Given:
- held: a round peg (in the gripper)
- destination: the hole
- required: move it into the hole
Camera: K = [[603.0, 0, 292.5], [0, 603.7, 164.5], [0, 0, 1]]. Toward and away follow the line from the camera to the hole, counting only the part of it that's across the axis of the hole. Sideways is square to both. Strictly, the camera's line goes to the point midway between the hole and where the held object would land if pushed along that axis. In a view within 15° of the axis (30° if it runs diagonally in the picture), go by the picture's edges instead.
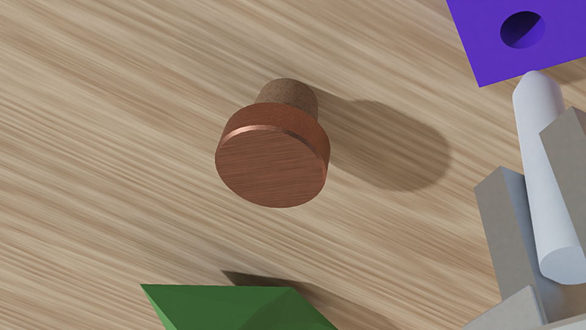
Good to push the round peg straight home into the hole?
Yes. It's lined up and straight, so push it straight in.
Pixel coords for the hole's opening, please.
(522,30)
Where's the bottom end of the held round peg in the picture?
(533,79)
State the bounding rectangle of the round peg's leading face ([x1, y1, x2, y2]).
[521, 70, 544, 88]
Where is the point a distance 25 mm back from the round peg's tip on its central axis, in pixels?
(547,148)
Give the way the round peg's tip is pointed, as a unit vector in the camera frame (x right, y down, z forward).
[0.16, -0.68, 0.72]
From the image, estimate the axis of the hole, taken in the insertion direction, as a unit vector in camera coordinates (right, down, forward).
[0.16, -0.68, 0.72]
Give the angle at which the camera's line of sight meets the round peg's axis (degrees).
36
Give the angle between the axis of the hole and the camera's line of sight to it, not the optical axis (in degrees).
32
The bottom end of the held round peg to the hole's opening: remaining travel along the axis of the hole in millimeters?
22.7 mm
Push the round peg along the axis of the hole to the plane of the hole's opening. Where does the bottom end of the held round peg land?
(522,30)
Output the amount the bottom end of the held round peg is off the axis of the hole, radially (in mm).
0.2
